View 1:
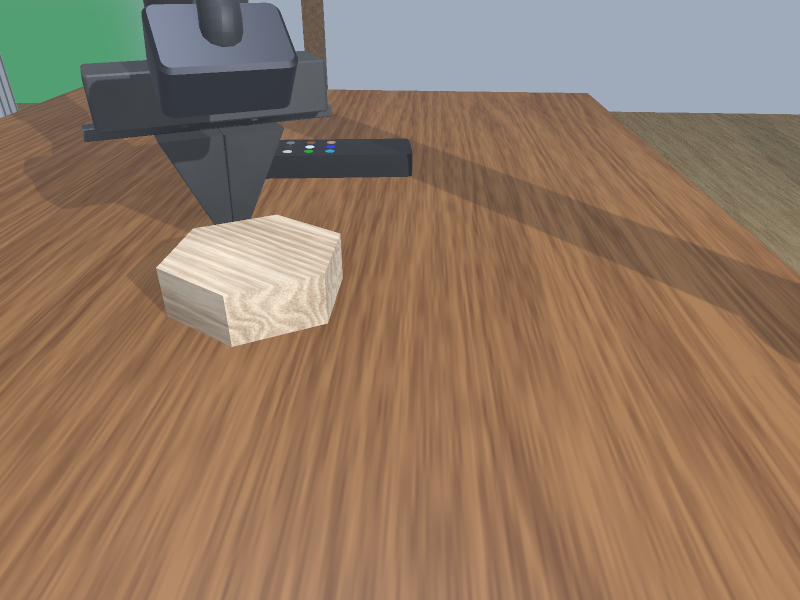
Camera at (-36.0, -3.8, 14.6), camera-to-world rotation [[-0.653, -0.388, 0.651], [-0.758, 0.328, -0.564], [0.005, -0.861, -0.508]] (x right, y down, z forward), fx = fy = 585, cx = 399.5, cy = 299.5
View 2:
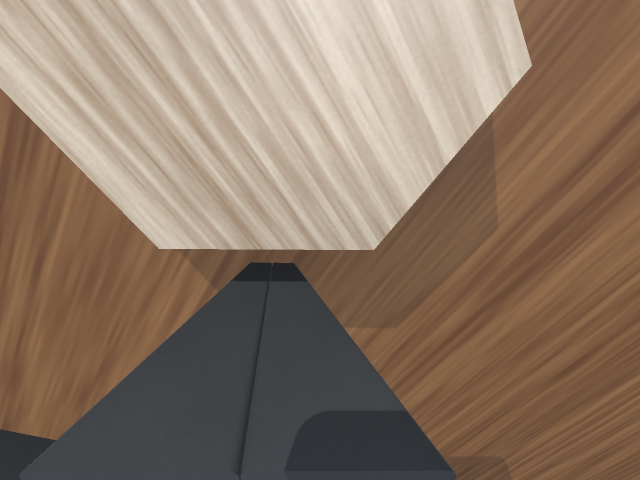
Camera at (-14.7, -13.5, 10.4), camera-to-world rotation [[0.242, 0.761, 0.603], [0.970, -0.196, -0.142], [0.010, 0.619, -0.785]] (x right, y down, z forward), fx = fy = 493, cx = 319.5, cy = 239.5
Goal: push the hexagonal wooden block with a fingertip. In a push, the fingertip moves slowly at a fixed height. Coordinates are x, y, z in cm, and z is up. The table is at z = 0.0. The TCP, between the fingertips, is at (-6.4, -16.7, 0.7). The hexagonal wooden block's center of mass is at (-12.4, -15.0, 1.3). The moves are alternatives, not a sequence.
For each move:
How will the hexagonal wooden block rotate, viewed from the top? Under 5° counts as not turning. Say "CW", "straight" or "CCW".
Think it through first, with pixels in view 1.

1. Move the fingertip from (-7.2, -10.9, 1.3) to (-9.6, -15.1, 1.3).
Center of mass: (256, 273)
Path: (131, 260) to (231, 253)
Looking along the push, its line passes 2.4 cm left of the center of mass.
Pushing on the left turns it clockwise.
Answer: CW

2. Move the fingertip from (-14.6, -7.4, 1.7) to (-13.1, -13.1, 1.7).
Center of mass: (256, 273)
Path: (106, 345) to (224, 284)
Looking along the push, its line passes 0.2 cm right of the center of mass.
That leaves almost no lever to turn it.
Answer: straight

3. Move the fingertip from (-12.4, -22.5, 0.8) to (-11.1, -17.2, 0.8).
Center of mass: (256, 273)
Path: (376, 239) to (281, 259)
Looking along the push, its line passes 1.8 cm right of the center of mass.
Pushing on the right turns it counterclockwise.
Answer: CCW

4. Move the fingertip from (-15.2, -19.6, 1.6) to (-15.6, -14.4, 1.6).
Center of mass: (256, 273)
Path: (366, 259) to (279, 297)
Looking along the push, its line passes 3.1 cm left of the center of mass.
Pushing on the left turns it clockwise.
Answer: CW

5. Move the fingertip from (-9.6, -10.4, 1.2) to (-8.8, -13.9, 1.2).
Center of mass: (256, 273)
Path: (139, 282) to (202, 255)
Looking along the push, its line passes 3.8 cm left of the center of mass.
Pushing on the left turns it clockwise.
Answer: CW
